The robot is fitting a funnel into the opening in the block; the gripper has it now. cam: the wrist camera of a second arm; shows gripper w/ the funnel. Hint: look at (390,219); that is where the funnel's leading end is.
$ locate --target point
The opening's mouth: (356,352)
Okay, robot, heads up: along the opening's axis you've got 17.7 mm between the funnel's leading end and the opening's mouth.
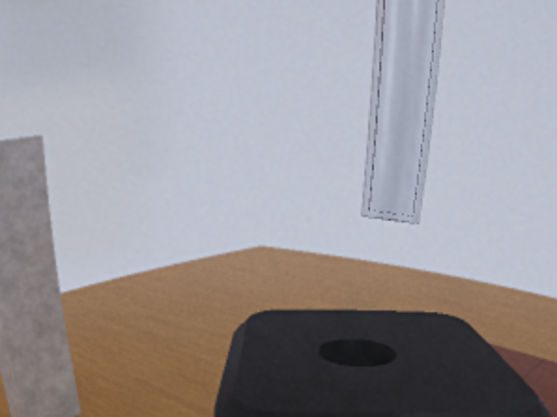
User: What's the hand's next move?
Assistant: Tilt the funnel's back end 4° left and 5° toward the camera, pivoting on its tip. Move the funnel 3 mm left and 3 mm away from the camera. Then guide it straight in.
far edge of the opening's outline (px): (358,339)
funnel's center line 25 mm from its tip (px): (409,16)
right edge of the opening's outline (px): (396,354)
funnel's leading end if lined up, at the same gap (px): (363,215)
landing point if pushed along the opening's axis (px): (381,362)
